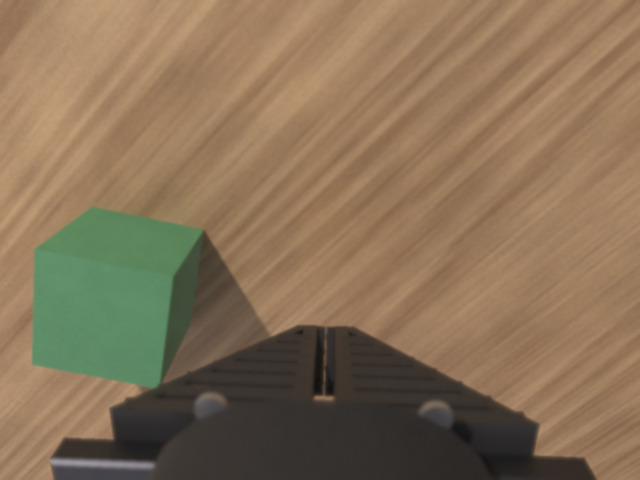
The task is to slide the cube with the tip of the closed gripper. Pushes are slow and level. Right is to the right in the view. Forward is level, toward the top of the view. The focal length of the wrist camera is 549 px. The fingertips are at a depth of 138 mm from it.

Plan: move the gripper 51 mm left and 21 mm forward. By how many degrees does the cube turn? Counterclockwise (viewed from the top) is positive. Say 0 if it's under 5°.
32

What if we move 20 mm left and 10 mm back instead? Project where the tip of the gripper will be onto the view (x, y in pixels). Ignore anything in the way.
(249, 366)

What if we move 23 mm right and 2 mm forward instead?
(418, 328)
